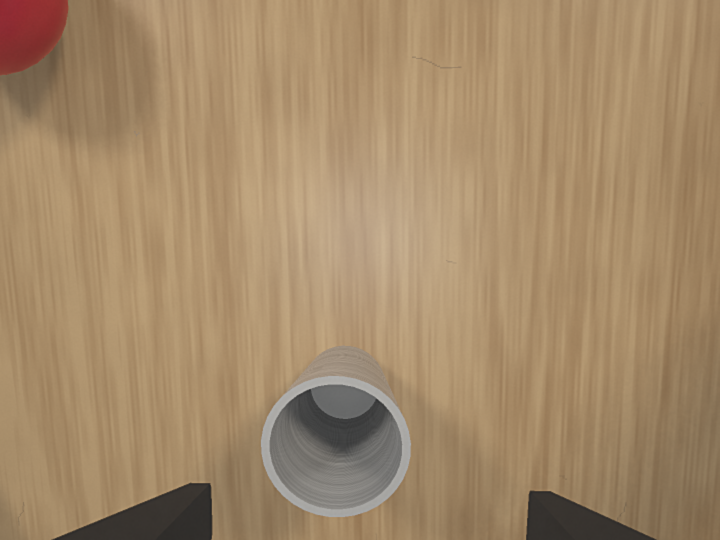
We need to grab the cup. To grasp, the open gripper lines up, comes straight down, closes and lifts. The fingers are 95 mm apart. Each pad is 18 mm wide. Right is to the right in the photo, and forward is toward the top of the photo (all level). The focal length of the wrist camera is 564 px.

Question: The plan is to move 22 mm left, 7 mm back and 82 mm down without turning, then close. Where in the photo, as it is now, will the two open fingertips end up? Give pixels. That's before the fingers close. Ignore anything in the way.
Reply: [216, 419] and [428, 424]

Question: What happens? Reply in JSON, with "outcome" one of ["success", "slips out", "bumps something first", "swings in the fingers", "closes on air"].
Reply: {"outcome": "success"}
